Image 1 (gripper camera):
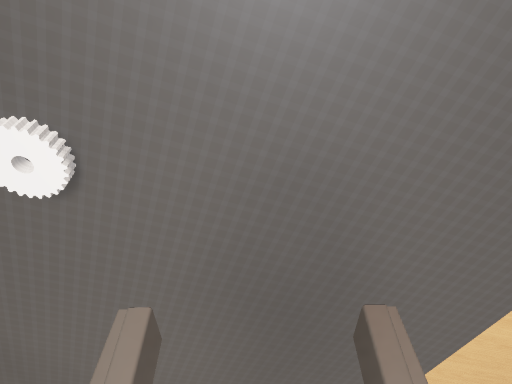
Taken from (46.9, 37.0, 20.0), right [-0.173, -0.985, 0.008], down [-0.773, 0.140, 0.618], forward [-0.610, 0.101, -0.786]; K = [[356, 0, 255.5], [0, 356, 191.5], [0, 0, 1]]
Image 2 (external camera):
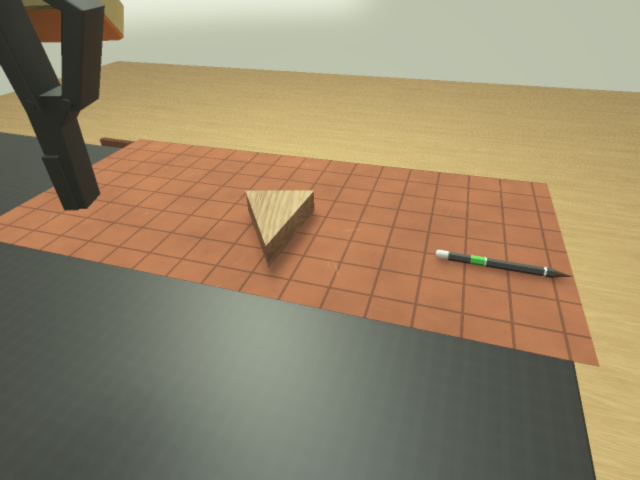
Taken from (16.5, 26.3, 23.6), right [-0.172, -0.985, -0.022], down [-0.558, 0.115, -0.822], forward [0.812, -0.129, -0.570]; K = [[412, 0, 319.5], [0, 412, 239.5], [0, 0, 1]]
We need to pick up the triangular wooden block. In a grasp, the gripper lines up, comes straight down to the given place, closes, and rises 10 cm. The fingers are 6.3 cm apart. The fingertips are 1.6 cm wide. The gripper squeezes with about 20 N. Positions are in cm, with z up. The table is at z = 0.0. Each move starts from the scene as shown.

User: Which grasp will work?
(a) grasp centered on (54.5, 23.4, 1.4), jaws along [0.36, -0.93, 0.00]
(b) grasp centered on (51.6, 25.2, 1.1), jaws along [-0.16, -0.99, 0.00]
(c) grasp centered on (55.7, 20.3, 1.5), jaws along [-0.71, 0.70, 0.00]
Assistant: (b)
